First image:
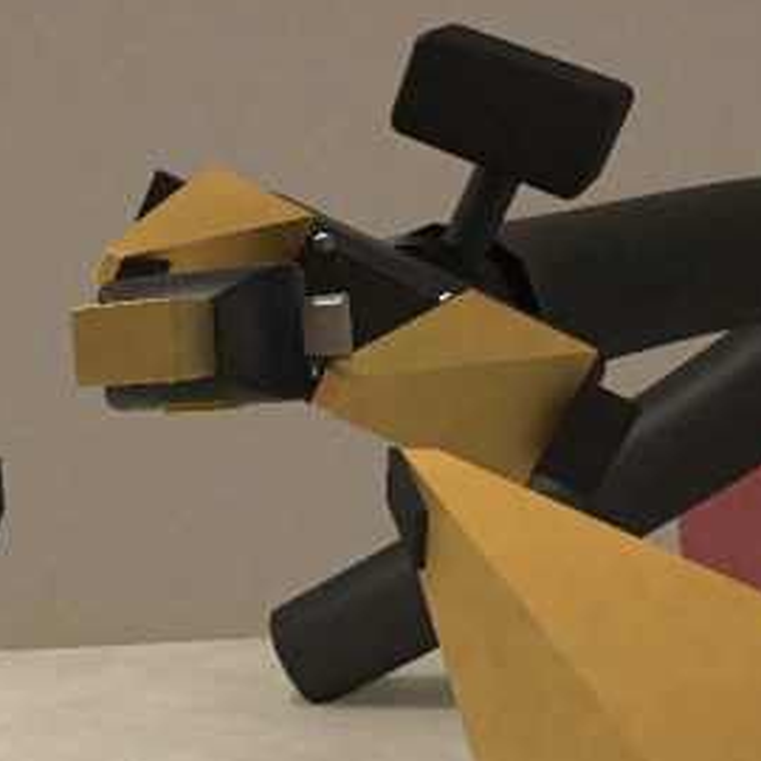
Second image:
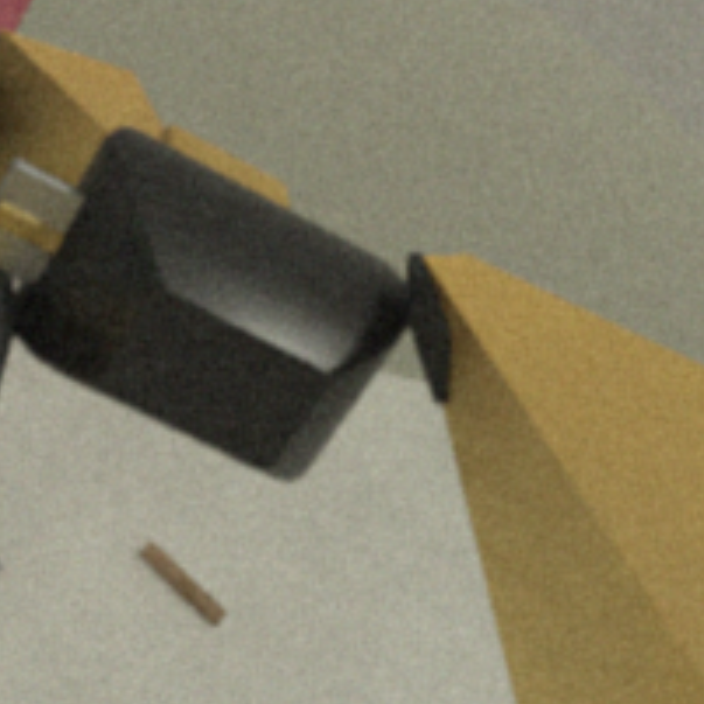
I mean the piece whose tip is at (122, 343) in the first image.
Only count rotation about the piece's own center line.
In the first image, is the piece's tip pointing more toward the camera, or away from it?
toward

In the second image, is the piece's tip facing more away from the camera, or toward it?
away

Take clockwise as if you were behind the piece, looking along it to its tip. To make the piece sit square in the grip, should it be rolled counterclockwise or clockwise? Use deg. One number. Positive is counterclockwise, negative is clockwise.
31
